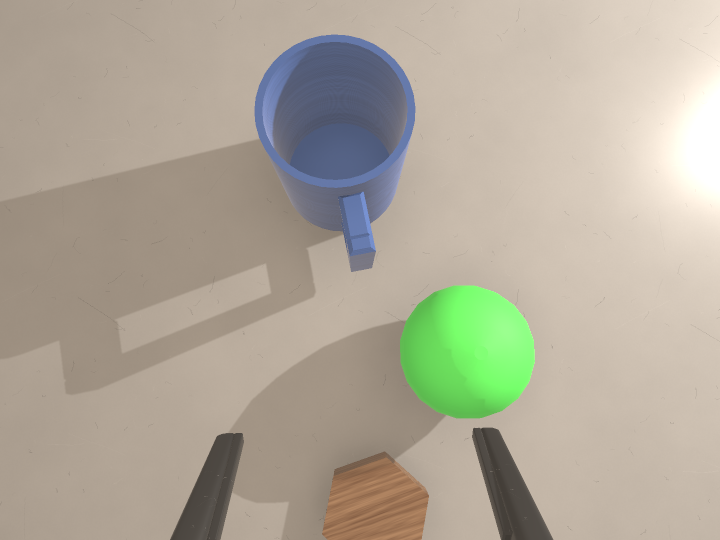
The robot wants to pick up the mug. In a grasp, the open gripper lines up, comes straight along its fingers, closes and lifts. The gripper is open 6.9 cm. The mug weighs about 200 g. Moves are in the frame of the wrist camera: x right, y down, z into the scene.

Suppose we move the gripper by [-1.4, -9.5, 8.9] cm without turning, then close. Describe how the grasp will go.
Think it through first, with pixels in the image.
Open fingertips: [257, 176] and [401, 174]
Their height above the table: 6.7 cm
Way in: clear.
The fingers overlap it by 2.6 cm from their tips.
Width at the pads: 5.4 cm
Once gripped, the pads press on it head-on.
Weight: about 200 g
Center of mass: [341, 163]
The pads can hold that.
Answer: It's held firmly, and lifts cleanly.
